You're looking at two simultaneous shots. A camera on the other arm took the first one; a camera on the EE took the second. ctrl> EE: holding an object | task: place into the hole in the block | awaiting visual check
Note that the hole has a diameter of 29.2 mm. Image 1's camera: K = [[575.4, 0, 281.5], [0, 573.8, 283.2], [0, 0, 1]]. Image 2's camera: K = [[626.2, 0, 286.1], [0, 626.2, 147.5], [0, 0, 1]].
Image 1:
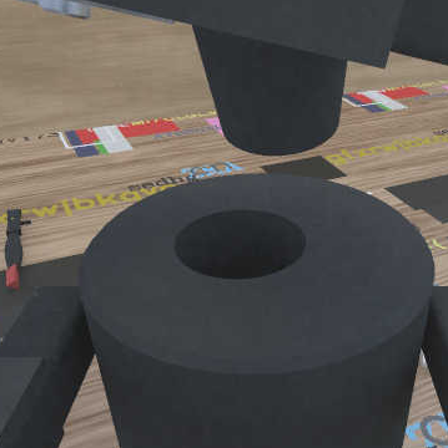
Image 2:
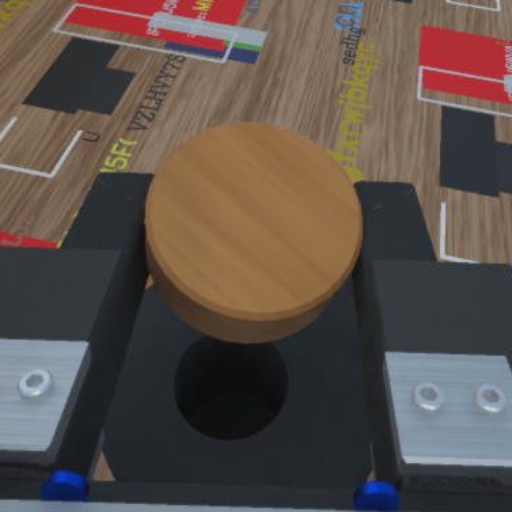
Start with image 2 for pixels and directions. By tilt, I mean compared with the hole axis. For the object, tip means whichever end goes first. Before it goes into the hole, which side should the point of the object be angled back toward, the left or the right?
It should be angled back toward the right.
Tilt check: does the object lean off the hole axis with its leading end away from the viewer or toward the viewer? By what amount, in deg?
11° away
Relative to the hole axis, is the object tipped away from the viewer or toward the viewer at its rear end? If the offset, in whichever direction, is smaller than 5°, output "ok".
Toward
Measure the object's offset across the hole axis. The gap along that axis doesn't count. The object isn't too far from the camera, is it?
Yes, it is.
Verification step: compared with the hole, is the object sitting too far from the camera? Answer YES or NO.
YES
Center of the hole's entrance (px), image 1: (240, 241)
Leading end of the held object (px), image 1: (280, 121)
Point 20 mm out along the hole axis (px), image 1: (236, 156)
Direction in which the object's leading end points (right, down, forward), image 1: [0.06, 0.67, 0.74]
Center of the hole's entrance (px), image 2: (231, 380)
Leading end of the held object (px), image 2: (233, 291)
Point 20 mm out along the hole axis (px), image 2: (230, 345)
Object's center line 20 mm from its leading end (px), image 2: (242, 258)
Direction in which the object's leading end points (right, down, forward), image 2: [-0.17, 0.54, 0.83]
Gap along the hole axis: 24.6 mm
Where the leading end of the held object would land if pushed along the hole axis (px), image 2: (233, 338)
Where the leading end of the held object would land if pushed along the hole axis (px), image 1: (280, 224)
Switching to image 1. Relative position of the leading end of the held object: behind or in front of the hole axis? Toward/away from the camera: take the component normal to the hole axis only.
Behind
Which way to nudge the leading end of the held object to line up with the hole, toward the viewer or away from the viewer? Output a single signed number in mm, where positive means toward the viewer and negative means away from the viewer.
6.8
